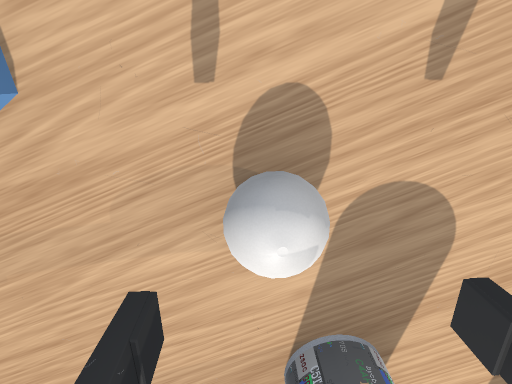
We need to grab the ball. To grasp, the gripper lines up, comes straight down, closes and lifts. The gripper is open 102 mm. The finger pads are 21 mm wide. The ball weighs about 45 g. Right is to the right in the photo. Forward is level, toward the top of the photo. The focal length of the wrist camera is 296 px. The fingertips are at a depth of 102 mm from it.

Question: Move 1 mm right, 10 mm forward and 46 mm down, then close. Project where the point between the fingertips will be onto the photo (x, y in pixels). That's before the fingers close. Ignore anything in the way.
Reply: [293, 222]

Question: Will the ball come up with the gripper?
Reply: Yes

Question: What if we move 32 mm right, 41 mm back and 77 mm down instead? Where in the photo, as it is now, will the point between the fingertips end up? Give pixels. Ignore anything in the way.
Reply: [329, 271]

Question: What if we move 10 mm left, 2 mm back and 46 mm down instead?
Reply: [269, 246]
